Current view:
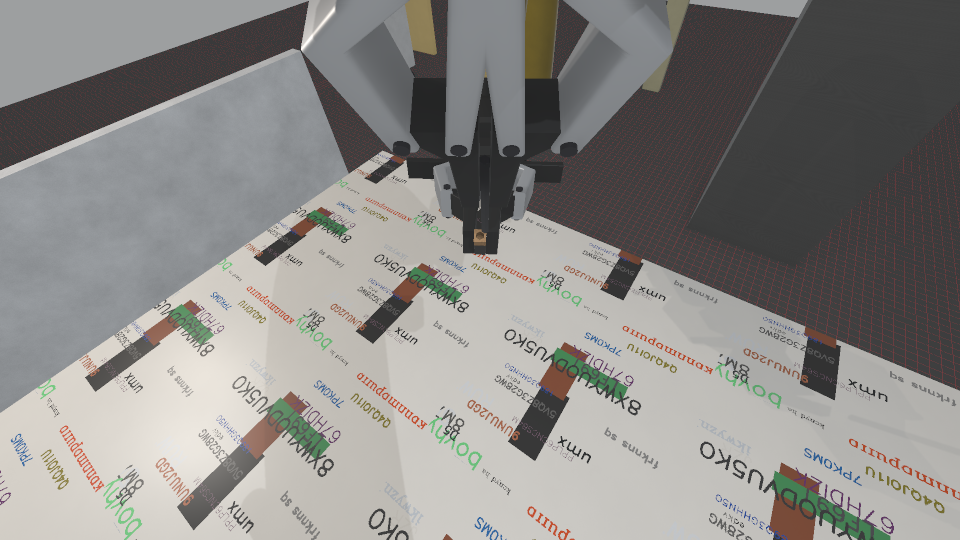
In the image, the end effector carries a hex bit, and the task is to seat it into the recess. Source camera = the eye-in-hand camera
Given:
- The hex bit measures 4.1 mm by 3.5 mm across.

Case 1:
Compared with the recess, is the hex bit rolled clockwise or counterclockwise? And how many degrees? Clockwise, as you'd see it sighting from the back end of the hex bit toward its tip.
Hard to tell from this view: probably between 8° clockwise and 25° counterclockwise. I'd look again from closer, or from another side.
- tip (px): (485, 229)
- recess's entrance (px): (480, 235)
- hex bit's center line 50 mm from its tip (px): (484, 183)
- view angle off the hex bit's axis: 20°
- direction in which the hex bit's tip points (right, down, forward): [0.02, 0.24, 0.97]
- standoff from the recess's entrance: 7.0 mm
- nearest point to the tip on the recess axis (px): (479, 230)
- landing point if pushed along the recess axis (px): (485, 234)
